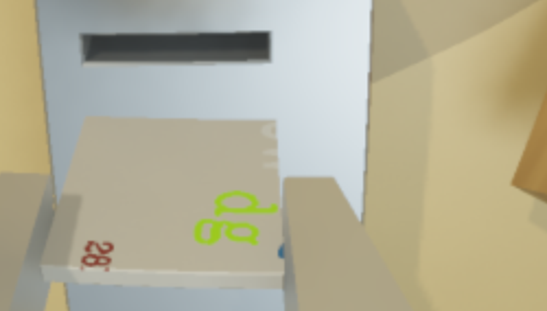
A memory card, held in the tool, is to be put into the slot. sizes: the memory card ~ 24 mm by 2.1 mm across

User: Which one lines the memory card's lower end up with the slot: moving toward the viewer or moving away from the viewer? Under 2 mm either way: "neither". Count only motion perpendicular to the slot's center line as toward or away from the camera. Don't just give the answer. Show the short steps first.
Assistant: Leading end at (180, 124), slot at (175, 49)
Gap along the axis ≈ 16.6 mm
Pushed straight in, it lands at (184, 68)
Its miss has a component of 18.4 px away from the viewer
Scale that way ≈ 6.41 px/mm
Offset = 18.4 / 6.41 = 2.9 mm
Answer: toward

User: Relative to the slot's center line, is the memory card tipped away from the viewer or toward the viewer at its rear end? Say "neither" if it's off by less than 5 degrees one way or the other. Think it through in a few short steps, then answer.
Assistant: Leading end at (180, 124)
30 mm back along its center line: (162, 268)
If it were straight, that would be at (170, 267)
The difference has a component of 1.0 px away from the viewer
At about 7.83 px/mm, that's 1.0 / 7.83 = 0.1 mm
Its rear end leans asin(0.1 / 30) = 0° that way
Answer: neither

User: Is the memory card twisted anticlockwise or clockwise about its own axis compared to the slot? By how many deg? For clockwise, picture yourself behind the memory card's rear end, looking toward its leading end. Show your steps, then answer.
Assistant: Across its leading end, its midline runs from (86, 122) to (275, 126)
Matched to the slot, that would run from (86, 124) to (276, 124)
So it's rolled about 1° clockwise
Answer: clockwise, 1 degree

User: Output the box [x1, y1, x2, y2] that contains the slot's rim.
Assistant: [81, 32, 269, 64]

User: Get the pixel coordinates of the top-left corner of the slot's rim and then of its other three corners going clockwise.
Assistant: (81, 35), (269, 32), (269, 61), (83, 64)

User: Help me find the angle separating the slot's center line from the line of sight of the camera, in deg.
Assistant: 25 degrees

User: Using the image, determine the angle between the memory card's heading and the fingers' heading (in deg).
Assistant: 1 degree

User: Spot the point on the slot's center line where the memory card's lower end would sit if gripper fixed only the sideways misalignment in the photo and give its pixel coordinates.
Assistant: (170, 104)
